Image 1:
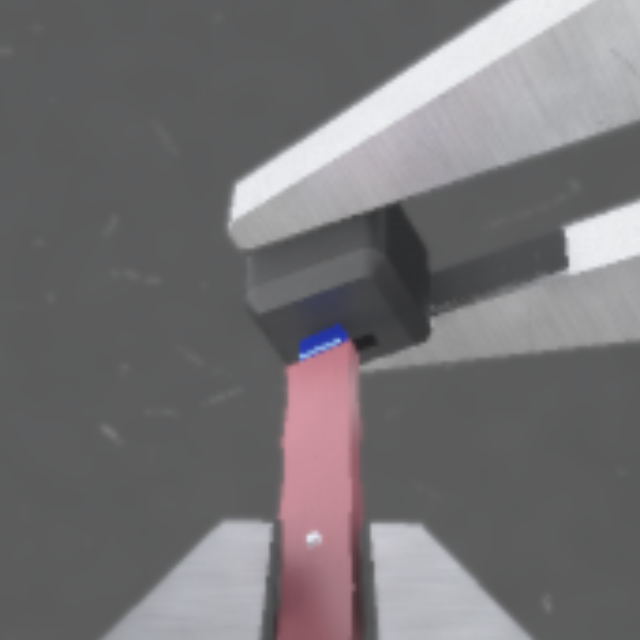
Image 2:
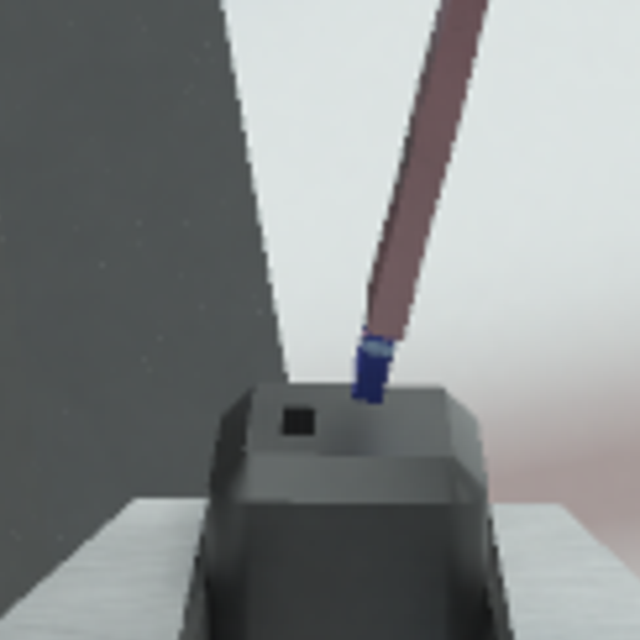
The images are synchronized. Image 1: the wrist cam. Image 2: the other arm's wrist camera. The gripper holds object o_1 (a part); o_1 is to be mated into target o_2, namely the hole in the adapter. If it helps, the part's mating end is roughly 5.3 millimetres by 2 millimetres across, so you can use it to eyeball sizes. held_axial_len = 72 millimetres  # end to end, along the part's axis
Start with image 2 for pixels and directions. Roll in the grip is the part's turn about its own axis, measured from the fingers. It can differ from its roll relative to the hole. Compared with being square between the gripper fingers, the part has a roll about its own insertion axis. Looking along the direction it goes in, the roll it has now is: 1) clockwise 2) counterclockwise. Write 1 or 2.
2

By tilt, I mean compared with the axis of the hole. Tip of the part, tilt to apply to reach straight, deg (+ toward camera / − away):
7°

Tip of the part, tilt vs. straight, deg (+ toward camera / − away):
-7°

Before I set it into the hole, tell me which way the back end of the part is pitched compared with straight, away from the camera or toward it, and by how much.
Toward the camera by 7°

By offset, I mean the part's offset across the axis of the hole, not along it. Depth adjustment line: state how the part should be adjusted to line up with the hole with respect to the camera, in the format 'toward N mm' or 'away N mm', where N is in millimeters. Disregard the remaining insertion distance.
toward 2.1 mm

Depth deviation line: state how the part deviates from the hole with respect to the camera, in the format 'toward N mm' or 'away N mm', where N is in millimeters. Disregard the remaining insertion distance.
away 2.1 mm

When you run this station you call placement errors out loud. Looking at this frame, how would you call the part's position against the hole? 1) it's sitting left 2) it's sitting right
2

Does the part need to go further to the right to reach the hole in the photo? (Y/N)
N

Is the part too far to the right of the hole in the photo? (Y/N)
Y

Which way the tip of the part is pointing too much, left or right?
It points too much to the left.
